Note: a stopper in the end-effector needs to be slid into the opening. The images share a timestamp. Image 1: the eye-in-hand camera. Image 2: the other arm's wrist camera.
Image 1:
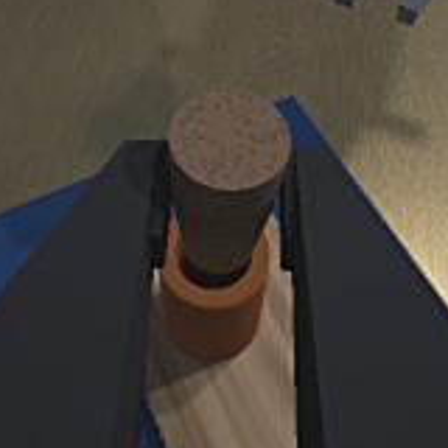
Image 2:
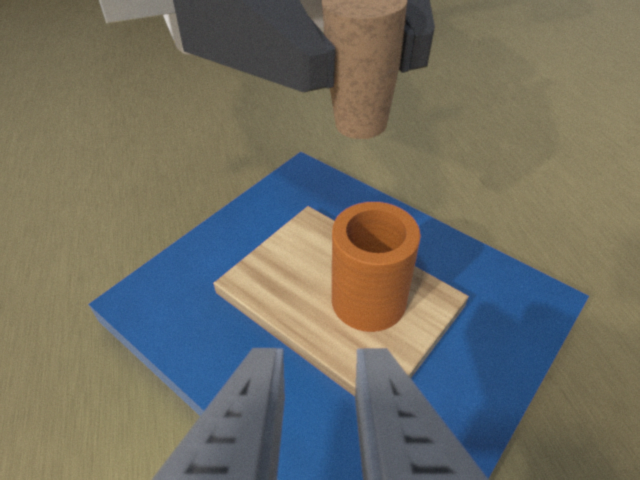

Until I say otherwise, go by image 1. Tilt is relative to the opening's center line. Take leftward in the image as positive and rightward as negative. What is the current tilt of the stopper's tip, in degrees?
2.0°
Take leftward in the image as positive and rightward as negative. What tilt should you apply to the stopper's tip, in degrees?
-2.0°
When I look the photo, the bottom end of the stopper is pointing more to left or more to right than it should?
left
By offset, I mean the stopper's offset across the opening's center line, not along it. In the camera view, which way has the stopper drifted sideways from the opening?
To the right
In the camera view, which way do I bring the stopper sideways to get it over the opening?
To the left
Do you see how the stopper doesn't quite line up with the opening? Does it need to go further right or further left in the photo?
It needs to go further left.
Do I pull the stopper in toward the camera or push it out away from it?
Push it out away from the camera, 13.6 mm.
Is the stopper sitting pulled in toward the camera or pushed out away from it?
Pulled in toward the camera, 13.6 mm.
